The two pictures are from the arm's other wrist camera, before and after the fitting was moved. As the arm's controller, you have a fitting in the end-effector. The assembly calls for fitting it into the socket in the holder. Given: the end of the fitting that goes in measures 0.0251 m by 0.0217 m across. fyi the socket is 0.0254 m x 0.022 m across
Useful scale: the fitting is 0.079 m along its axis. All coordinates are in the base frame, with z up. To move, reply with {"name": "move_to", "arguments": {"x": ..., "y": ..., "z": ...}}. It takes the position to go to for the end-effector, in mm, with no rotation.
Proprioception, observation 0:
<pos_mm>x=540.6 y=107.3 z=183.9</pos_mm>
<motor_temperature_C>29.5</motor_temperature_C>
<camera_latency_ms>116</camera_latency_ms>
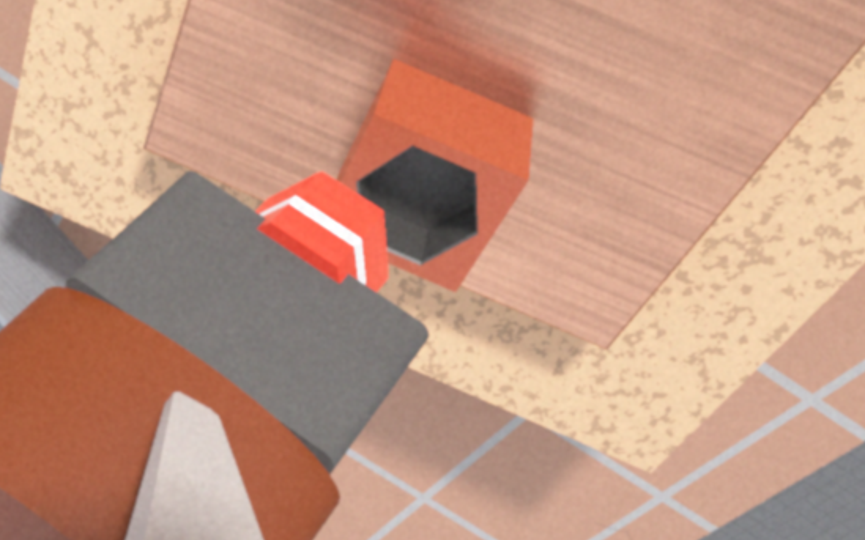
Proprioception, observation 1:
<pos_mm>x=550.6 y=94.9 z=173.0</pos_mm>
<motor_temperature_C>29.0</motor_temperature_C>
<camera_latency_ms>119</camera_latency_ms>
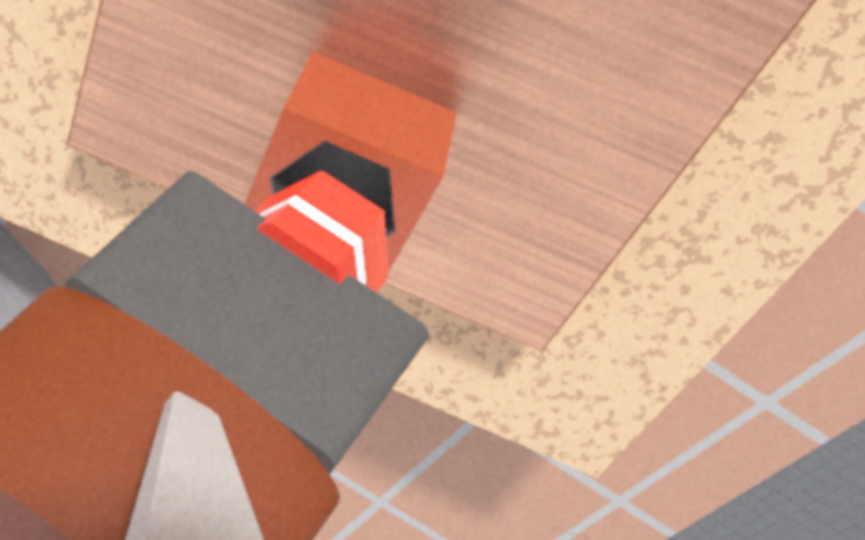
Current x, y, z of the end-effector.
x=550.6 y=94.9 z=173.0
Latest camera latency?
119 ms
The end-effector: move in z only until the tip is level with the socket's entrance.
{"name": "move_to", "arguments": {"x": 550.6, "y": 94.9, "z": 152.6}}
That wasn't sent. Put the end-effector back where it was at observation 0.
{"name": "move_to", "arguments": {"x": 540.6, "y": 107.3, "z": 183.9}}
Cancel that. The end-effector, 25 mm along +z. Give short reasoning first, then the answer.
Now at x=550.6 y=94.9 z=173.0
Move by x=0.0 y=0.0 z=25.0
x: 550.6 + 0.0 = 550.6
y: 94.9 + 0.0 = 94.9
z: 173.0 + 25.0 = 198.0
Final answer: {"name": "move_to", "arguments": {"x": 550.6, "y": 94.9, "z": 198.0}}
